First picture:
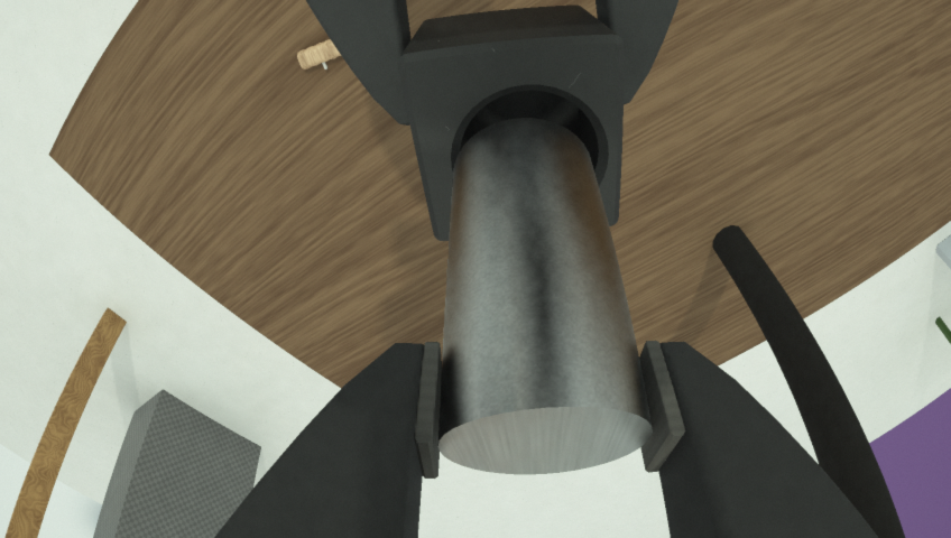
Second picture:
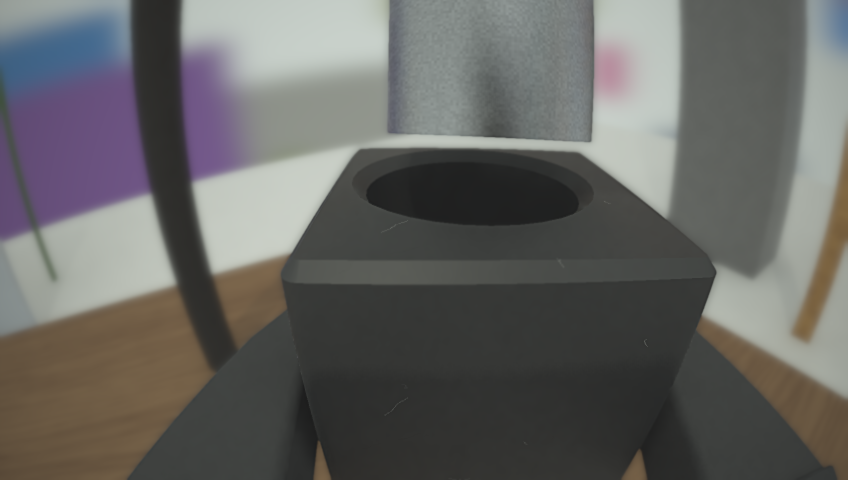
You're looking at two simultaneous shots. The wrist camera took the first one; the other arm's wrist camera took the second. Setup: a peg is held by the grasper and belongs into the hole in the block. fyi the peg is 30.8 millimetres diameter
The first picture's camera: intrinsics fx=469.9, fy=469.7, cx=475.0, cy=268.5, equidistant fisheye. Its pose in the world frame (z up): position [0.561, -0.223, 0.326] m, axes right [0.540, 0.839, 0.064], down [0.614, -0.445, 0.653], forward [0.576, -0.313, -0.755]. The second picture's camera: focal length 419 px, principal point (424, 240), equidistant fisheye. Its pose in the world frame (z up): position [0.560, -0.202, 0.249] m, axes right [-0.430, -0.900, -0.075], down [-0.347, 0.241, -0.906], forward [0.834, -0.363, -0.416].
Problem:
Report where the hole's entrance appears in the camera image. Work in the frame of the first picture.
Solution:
(530, 160)

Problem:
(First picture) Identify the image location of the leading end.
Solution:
(523, 176)

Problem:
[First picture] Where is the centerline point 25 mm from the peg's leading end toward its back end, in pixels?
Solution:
(531, 263)

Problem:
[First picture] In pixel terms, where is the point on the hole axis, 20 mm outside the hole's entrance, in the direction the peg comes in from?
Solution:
(539, 206)

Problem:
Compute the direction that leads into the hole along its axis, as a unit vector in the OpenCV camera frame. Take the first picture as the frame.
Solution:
[0.01, -0.65, 0.76]

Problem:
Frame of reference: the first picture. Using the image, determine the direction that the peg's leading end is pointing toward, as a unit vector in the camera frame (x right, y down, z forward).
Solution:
[0.01, -0.77, 0.64]

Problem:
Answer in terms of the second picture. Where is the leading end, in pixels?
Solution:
(489, 135)

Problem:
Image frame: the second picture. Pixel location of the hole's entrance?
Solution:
(473, 177)

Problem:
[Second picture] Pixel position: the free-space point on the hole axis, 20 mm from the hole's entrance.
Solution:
(477, 44)

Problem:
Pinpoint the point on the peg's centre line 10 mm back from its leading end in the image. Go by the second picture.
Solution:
(490, 69)

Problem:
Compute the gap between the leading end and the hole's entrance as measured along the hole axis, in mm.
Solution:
6.5

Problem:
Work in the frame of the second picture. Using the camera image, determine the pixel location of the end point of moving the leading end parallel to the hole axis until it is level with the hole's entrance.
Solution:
(487, 176)

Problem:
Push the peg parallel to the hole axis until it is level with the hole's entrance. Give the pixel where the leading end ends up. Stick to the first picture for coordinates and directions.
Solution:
(521, 163)

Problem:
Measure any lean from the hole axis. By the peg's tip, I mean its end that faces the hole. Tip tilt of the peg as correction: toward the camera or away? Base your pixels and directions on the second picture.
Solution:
As correction, the tip should be tilted 10° away from the camera.

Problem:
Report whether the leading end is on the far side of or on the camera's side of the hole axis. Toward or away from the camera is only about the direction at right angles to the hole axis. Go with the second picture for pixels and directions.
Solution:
far side

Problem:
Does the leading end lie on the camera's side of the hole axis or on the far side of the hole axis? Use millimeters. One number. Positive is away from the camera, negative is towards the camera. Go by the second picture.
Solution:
1.0

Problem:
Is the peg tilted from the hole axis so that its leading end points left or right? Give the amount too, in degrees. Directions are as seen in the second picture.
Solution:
0°

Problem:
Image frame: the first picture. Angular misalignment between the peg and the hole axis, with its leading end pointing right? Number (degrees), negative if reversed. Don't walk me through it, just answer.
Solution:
2

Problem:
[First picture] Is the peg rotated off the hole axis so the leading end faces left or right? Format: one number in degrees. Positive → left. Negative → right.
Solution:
-2
